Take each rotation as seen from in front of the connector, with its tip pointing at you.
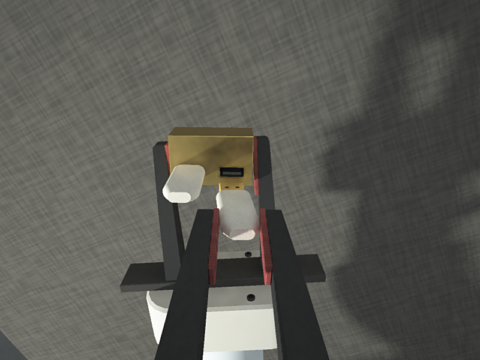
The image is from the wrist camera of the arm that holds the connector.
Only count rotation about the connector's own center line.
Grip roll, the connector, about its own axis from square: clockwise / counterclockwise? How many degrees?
Counterclockwise, 3°
